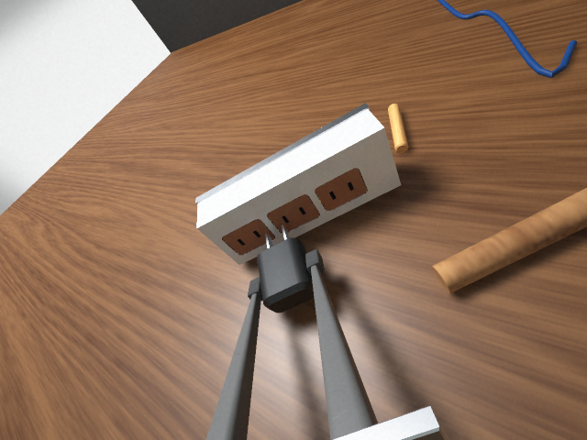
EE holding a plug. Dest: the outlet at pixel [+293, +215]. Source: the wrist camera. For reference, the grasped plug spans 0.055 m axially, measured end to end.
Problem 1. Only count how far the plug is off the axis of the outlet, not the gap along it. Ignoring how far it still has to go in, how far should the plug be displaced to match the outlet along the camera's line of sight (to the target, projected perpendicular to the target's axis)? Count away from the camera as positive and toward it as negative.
-9.3 mm
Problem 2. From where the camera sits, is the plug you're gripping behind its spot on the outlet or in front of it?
Behind
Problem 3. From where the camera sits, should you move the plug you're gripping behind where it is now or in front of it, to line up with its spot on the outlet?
In front
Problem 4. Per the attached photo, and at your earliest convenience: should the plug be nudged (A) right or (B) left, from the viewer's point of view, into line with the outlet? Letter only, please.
A
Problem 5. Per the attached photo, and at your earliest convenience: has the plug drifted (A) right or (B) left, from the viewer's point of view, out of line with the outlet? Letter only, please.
B
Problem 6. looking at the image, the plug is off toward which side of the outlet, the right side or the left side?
the left side
